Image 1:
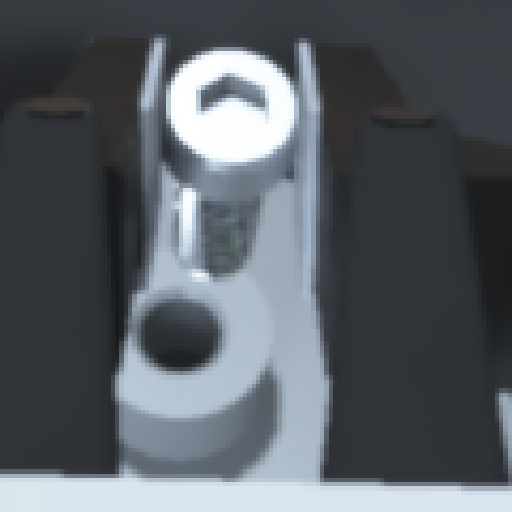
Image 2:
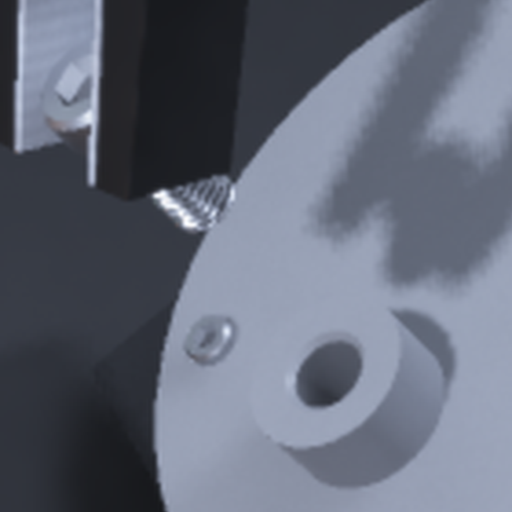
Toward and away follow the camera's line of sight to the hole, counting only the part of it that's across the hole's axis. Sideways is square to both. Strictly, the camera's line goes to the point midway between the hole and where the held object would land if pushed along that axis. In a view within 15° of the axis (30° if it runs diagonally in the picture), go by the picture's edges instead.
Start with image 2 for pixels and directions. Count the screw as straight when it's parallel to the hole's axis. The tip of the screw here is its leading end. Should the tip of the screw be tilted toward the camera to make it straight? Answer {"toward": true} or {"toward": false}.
{"toward": false}
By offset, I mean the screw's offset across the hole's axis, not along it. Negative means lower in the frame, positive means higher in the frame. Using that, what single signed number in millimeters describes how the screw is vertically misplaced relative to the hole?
+5 mm
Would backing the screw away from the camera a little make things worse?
Yes
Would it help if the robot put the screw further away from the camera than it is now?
No
